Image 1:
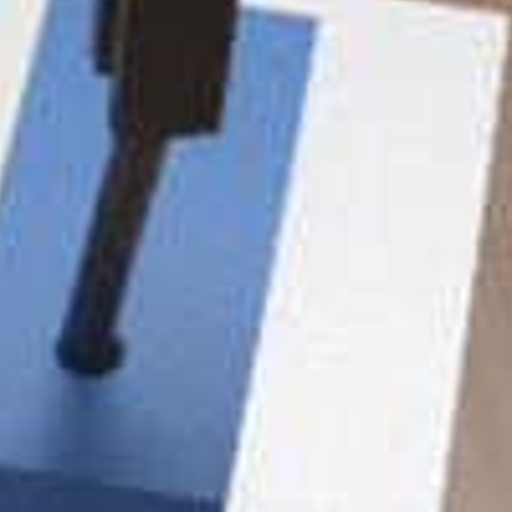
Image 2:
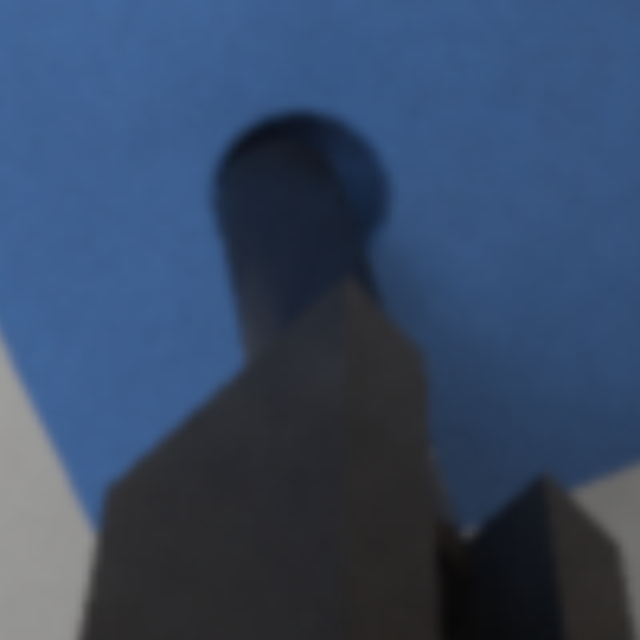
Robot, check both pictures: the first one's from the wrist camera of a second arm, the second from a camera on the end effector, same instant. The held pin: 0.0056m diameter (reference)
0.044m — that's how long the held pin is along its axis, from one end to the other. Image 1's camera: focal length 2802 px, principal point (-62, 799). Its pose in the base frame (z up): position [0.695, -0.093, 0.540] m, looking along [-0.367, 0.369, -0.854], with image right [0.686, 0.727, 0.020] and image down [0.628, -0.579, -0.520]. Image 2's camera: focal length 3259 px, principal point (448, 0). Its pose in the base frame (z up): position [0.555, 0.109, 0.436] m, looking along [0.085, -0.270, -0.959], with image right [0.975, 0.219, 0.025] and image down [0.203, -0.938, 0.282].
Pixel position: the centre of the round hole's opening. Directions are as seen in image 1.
(90, 350)

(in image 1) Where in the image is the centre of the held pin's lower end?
(83, 344)

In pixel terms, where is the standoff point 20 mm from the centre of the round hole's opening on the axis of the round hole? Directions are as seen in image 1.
(102, 224)

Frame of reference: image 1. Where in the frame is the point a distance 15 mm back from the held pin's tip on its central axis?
(110, 251)

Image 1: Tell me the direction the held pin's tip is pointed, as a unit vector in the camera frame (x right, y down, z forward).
[-0.14, 0.52, 0.84]

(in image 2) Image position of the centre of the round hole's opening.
(300, 197)

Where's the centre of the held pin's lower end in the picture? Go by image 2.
(279, 200)

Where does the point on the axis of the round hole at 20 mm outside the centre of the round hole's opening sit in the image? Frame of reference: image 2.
(290, 377)

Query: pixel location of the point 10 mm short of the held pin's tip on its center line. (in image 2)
(297, 266)

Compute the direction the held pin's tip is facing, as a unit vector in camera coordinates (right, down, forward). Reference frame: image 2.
[-0.12, -0.21, 0.97]

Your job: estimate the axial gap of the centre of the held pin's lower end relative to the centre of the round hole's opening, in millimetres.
0 mm

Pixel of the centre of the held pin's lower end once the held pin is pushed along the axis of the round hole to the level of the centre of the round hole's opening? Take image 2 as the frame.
(280, 197)

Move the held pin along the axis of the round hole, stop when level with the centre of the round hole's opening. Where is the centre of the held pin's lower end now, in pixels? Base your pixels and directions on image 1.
(83, 347)

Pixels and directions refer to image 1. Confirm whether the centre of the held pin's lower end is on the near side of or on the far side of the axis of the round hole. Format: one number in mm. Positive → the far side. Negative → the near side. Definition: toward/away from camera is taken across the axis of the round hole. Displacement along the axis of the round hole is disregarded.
0

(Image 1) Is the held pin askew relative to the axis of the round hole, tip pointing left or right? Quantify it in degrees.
left, 7°

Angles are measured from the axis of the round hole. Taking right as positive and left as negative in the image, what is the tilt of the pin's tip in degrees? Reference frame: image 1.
-7°

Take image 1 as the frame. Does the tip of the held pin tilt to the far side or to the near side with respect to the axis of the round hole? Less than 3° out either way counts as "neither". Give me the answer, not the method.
neither

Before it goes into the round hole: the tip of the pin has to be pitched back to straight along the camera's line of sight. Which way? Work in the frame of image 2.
Toward the lens

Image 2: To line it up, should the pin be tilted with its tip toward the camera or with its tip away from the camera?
Tilt it 5° with its tip toward the camera.
